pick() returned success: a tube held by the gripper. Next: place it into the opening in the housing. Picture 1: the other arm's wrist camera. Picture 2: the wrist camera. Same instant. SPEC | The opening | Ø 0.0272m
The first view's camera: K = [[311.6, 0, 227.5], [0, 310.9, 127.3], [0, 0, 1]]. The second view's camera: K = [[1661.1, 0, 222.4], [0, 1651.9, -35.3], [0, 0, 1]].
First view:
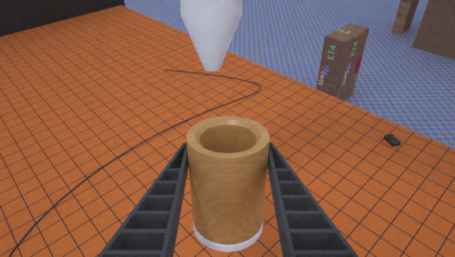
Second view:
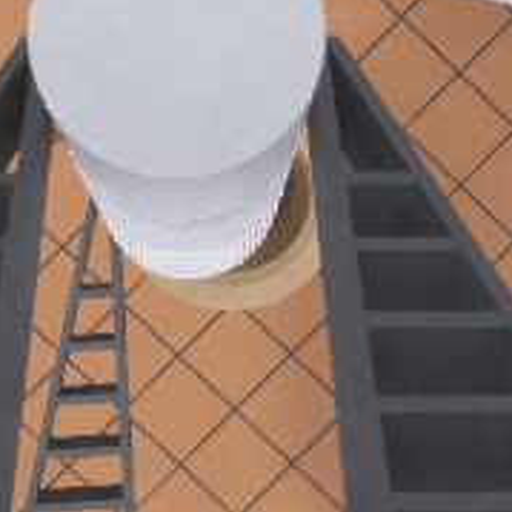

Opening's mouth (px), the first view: (228, 134)

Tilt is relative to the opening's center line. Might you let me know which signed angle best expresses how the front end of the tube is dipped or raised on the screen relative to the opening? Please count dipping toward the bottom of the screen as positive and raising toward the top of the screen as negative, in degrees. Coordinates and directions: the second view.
+11°

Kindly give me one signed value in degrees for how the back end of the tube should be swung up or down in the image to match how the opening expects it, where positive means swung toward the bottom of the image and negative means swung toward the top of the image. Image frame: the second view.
+11°

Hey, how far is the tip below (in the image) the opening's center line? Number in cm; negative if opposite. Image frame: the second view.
0.09
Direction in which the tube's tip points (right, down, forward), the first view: [0.00, 0.95, 0.32]
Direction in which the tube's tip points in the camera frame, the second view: [-0.01, 0.27, 0.96]
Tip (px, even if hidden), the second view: (190, 209)
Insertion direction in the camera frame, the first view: [0.00, 0.87, 0.49]
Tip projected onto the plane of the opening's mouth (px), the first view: (213, 135)
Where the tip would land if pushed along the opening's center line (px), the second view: (190, 197)
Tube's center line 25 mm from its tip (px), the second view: (188, 185)
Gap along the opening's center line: 3.18 cm
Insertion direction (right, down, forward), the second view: [-0.02, 0.08, 1.00]
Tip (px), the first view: (212, 70)
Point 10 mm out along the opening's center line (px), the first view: (228, 115)
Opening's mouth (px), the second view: (230, 192)
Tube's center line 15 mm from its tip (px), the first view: (211, 32)
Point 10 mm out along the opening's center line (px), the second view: (231, 195)
